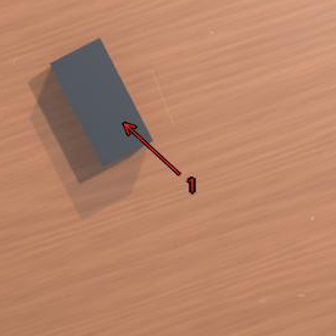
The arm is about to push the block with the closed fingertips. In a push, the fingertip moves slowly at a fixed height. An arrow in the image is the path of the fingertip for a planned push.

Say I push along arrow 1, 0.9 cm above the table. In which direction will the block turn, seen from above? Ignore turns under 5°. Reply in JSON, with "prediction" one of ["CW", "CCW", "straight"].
{"prediction": "straight"}
